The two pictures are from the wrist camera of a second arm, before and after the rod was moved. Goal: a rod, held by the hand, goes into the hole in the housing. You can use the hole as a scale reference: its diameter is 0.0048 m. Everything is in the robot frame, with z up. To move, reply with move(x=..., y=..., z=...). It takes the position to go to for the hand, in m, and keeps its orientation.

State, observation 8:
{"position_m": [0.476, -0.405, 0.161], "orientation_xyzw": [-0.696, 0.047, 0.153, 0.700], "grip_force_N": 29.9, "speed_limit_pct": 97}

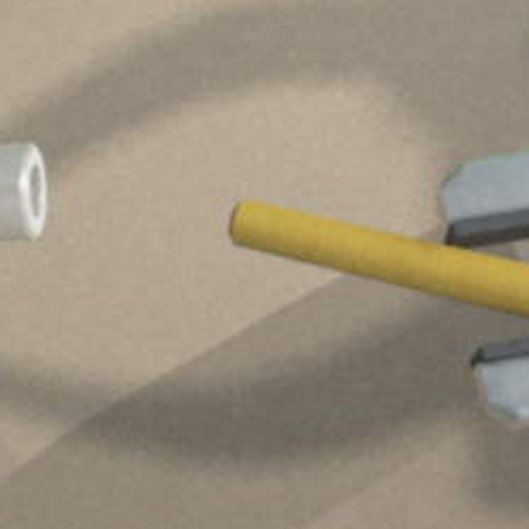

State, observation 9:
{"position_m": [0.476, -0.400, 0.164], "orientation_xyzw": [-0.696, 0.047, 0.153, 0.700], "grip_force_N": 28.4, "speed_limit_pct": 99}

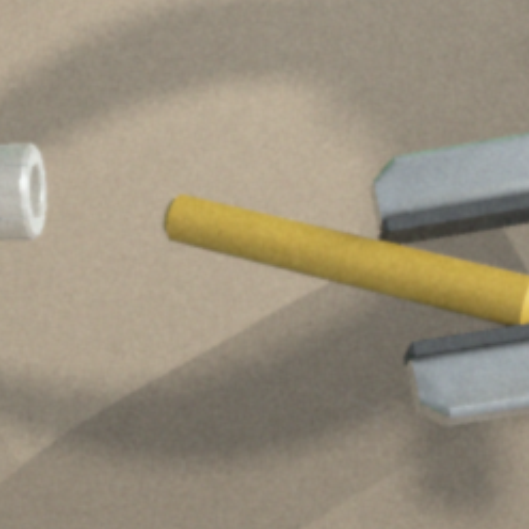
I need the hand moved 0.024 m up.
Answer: move(x=0.476, y=-0.400, z=0.188)
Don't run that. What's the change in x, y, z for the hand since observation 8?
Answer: [0.000, 0.005, 0.003]
